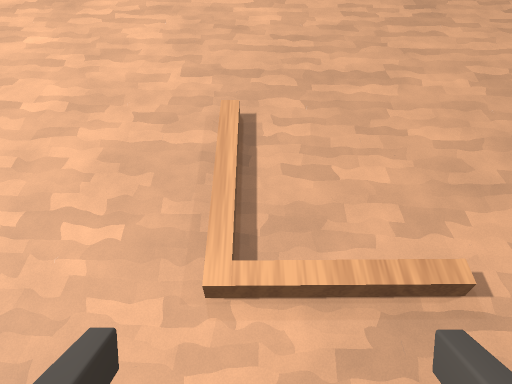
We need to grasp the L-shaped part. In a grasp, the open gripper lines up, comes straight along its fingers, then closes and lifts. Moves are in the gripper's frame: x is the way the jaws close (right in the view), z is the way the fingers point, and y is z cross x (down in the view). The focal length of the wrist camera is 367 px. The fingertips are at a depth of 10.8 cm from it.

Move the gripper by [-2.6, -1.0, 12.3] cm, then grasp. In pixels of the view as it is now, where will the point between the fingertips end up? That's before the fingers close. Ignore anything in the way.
[225, 219]

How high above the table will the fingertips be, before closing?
1.4 cm

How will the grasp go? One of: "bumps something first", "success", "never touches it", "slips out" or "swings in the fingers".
success
